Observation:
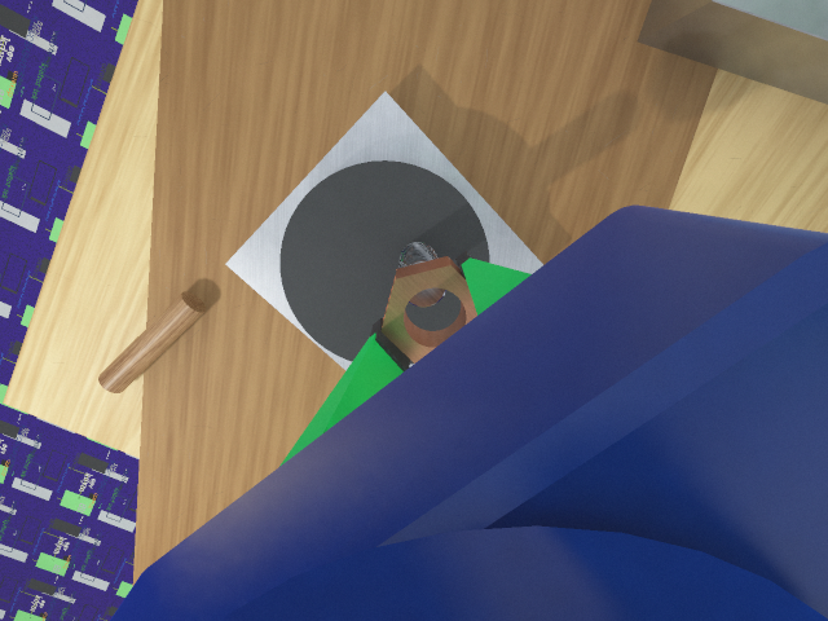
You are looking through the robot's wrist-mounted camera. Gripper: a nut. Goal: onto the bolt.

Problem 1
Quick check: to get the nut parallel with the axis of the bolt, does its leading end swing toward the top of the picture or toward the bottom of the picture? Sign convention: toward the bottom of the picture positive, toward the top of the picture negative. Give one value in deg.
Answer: 0
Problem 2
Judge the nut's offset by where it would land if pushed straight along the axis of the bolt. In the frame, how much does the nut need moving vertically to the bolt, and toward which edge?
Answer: 3 mm, toward the top edge
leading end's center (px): [432, 304]
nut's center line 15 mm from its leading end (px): [434, 314]
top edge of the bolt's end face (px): [423, 262]
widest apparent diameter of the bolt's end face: 45 px
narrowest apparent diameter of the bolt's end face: 43 px
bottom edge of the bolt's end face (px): [423, 306]
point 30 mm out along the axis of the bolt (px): [427, 301]
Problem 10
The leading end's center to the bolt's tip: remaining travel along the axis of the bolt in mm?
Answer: Unclear when looking along the axis: probably 22 to 46 mm. A side view would settle it.
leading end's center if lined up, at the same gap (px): [427, 298]
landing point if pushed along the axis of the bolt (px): [429, 290]
